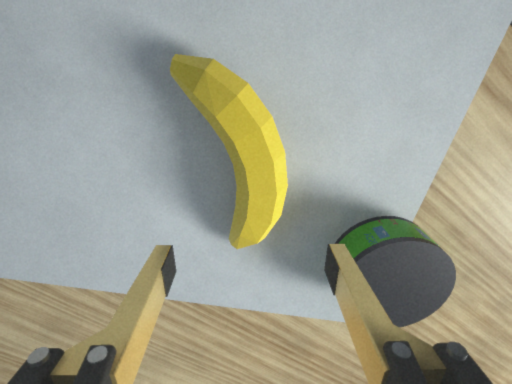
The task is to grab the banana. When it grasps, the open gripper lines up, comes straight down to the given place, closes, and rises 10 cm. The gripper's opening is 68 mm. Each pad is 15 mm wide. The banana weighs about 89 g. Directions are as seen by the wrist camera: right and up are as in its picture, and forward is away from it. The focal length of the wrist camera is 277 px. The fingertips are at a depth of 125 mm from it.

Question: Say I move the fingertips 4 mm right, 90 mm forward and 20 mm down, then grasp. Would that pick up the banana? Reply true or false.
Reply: false

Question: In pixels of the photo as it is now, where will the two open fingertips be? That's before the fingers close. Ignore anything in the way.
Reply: (213, 256) and (301, 255)

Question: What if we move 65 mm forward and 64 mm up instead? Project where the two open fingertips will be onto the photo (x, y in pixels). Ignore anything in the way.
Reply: (202, 142) and (301, 142)

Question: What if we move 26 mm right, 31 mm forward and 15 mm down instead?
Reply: (236, 271) and (357, 270)
